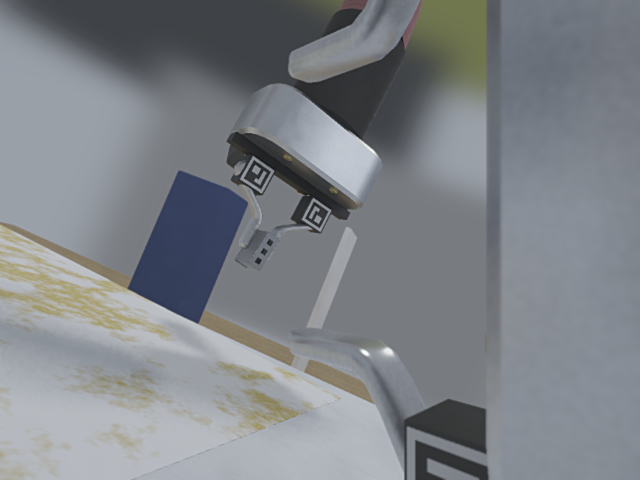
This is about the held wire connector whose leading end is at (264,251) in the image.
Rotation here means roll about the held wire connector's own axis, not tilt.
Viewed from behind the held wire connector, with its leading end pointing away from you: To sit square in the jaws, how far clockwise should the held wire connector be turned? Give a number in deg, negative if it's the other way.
5
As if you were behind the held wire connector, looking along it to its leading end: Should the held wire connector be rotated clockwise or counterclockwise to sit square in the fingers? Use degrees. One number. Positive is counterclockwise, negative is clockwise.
-5
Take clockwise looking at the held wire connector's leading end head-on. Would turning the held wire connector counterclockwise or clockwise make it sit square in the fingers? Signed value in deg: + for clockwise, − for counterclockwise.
-5
